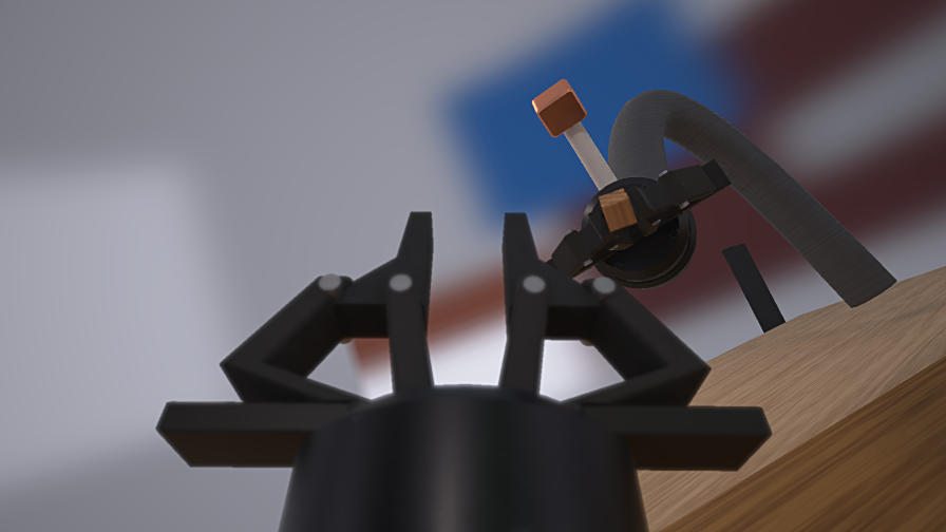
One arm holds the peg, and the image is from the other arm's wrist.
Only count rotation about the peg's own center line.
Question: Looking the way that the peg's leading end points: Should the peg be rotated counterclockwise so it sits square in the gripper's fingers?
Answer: no
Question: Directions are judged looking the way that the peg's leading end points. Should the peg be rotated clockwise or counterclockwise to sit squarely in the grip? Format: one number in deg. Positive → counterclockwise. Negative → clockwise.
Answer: -13
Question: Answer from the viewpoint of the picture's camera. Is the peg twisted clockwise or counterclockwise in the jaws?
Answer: clockwise
